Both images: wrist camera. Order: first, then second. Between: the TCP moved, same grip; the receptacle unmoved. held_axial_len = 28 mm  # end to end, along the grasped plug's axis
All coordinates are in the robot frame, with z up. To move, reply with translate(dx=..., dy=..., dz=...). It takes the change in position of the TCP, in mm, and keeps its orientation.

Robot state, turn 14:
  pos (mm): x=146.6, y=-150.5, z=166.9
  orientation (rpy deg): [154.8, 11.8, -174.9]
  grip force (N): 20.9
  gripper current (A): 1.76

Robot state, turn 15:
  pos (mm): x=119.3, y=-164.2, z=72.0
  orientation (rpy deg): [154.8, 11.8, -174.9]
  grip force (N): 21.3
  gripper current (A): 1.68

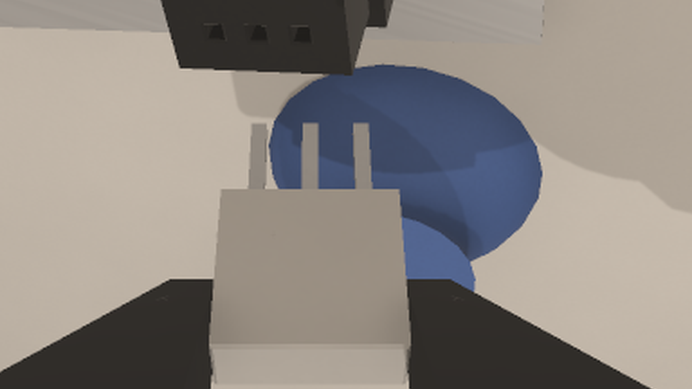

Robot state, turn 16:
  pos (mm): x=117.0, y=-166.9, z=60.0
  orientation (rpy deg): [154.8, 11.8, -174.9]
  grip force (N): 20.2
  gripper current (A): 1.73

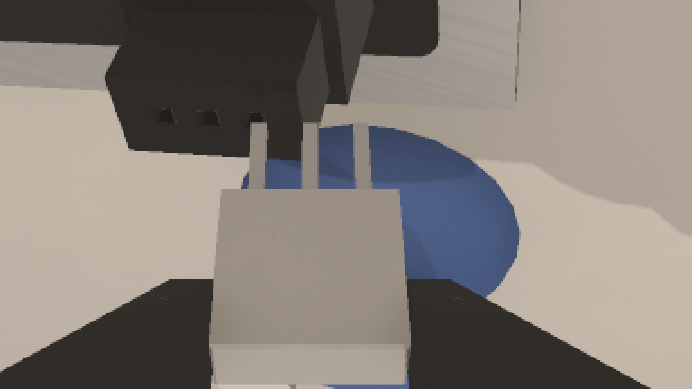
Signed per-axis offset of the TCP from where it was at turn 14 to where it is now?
x=-29.6, y=-16.4, z=-106.9
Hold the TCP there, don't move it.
translate(dx=0.0, dy=0.0, dz=0.0)
